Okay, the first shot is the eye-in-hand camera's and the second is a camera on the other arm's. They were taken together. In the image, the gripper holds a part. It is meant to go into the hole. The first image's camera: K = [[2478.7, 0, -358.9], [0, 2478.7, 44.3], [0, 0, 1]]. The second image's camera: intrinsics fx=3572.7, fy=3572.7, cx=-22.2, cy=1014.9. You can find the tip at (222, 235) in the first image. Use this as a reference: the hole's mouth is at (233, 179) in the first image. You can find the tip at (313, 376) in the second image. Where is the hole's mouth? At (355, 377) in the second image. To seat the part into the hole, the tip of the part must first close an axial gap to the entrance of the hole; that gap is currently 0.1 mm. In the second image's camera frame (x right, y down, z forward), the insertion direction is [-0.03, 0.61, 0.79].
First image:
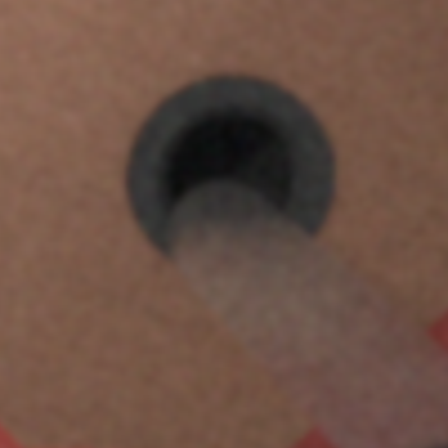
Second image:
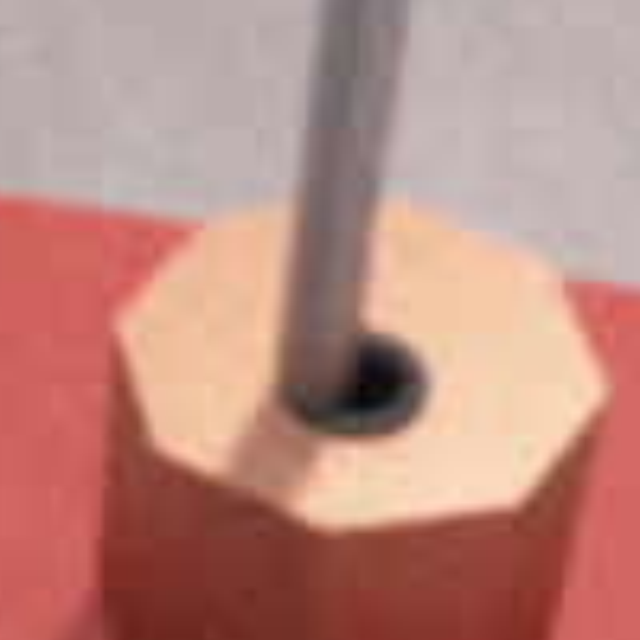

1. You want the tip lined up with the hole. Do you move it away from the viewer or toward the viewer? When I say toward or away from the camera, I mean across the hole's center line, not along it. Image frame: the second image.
away
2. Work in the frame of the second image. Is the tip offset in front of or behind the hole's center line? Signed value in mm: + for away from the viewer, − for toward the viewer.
-0.8
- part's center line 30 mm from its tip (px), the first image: (364, 374)
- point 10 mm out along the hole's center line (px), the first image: (275, 215)
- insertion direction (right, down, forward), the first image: [0.00, -0.15, 0.99]
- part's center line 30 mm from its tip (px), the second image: (353, 79)
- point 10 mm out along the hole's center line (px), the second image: (369, 283)
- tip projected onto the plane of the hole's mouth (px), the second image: (313, 377)
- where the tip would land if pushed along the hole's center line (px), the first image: (221, 235)
